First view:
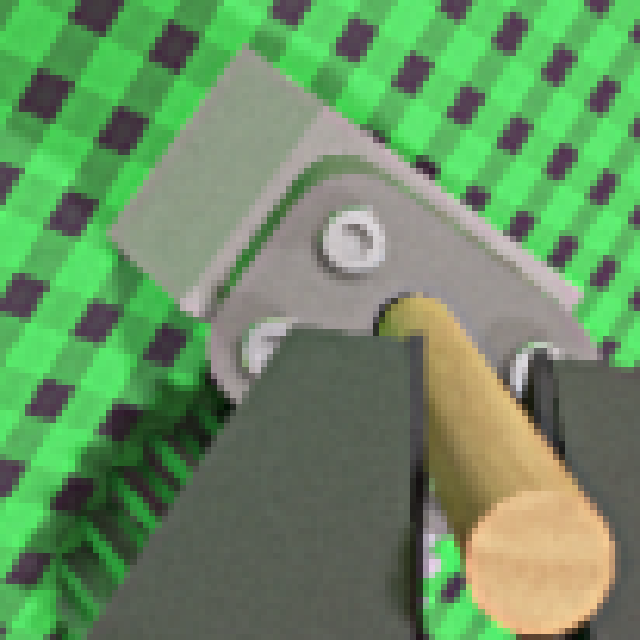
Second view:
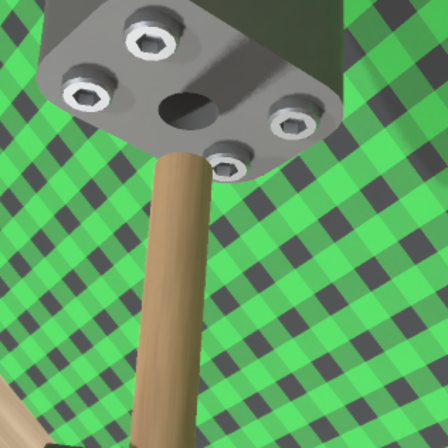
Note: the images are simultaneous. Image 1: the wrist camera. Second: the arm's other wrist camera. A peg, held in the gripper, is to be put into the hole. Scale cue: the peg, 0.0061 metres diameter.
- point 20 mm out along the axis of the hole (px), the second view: [178, 280]
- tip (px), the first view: [417, 335]
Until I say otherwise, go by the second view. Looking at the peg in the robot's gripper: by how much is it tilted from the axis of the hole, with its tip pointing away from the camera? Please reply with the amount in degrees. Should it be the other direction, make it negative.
0
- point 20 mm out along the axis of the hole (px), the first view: [428, 373]
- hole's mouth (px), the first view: [410, 332]
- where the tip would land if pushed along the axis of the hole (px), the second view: [186, 116]
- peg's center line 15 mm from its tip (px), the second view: [173, 298]
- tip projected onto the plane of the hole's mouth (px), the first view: [412, 323]
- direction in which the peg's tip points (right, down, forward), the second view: [0.06, -0.93, 0.37]
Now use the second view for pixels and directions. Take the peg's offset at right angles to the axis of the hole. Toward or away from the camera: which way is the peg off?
Away from the camera
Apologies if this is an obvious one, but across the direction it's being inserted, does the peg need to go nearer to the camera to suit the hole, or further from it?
nearer
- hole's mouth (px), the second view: [188, 111]
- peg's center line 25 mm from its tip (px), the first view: [448, 392]
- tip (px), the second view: [183, 169]
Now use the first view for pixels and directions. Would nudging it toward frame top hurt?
Yes
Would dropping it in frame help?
Yes
